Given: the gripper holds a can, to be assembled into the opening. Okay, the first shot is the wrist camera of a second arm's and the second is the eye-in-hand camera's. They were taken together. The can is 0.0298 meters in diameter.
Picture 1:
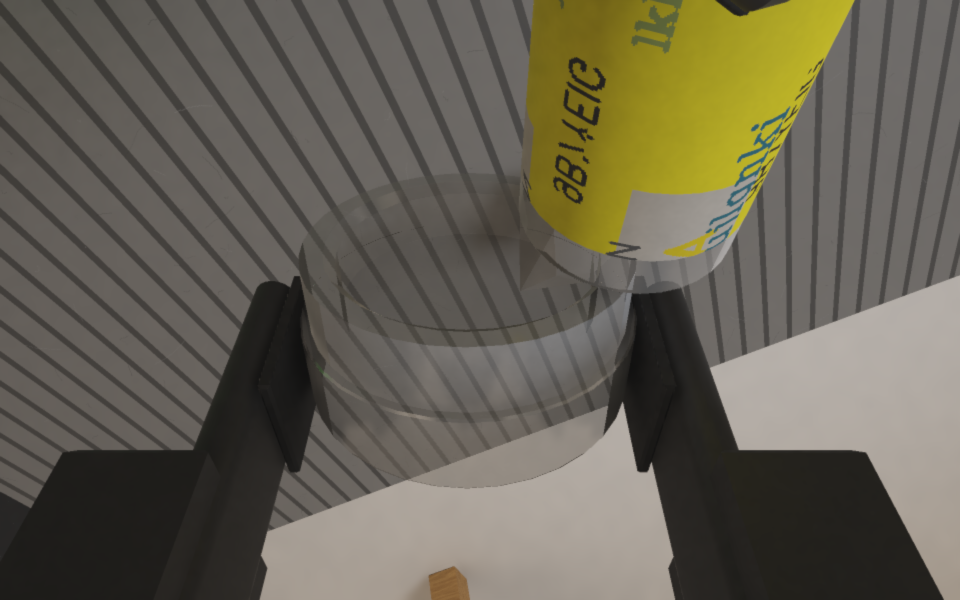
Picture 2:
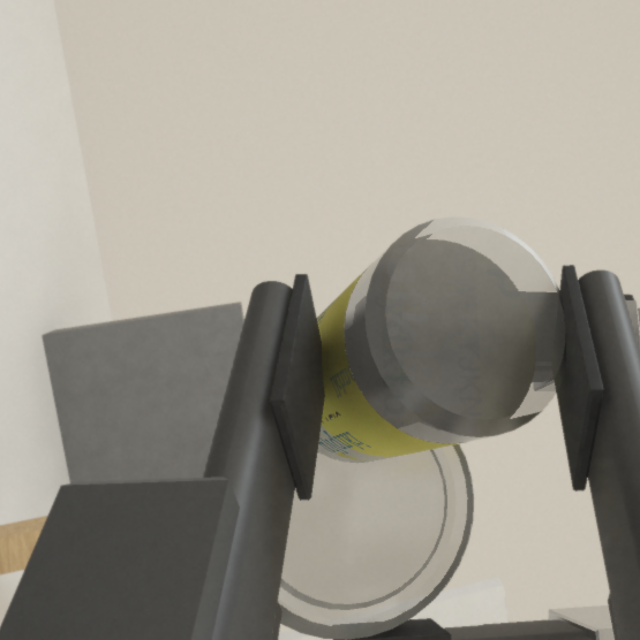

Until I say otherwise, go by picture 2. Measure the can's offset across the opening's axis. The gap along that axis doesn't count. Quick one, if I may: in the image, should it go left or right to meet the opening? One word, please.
left

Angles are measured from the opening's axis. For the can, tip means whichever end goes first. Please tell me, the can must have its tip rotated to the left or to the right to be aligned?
To the right.

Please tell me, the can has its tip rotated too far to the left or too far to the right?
Too far to the left.

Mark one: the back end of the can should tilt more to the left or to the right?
left

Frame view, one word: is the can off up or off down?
up

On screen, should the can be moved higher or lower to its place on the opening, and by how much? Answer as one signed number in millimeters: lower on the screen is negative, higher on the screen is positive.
-22.0 mm

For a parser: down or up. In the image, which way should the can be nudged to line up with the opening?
down
